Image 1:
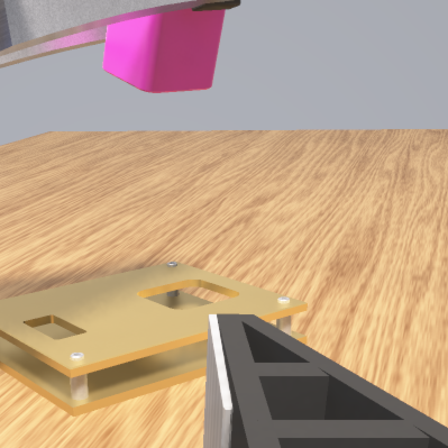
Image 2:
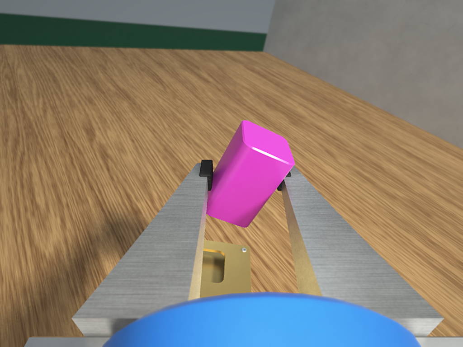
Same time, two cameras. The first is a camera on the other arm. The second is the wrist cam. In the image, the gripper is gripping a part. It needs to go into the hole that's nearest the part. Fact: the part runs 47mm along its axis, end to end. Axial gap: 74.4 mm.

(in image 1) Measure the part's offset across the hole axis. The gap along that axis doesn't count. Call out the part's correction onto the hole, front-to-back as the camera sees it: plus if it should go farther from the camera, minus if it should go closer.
+10 mm
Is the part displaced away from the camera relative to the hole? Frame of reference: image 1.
No
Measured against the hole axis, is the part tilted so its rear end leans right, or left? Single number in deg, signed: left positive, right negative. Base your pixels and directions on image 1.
-11
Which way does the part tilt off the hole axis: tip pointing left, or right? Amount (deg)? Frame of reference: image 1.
11° left
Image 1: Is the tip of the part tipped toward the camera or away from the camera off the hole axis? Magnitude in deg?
12° away
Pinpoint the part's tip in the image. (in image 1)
(156, 78)
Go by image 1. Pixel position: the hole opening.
(187, 293)
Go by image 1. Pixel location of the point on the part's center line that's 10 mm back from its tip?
(161, 46)
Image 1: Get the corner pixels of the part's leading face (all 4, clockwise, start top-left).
(99, 68), (165, 64), (214, 89), (147, 93)
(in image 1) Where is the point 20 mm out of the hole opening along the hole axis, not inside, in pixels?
(186, 238)
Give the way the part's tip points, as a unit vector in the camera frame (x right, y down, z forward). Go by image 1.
[-0.13, 0.86, 0.49]
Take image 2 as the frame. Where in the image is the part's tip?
(226, 205)
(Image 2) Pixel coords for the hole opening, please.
(206, 264)
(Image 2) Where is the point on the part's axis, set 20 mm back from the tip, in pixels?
(242, 180)
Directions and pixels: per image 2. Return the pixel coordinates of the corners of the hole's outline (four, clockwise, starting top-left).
(190, 246), (225, 251), (223, 283), (184, 278)
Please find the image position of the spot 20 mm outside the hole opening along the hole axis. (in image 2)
(209, 247)
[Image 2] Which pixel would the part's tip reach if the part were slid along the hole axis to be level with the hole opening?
(208, 278)
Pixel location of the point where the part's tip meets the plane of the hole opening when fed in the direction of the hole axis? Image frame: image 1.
(165, 302)
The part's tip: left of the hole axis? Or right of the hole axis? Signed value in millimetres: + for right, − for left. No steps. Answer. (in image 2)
4
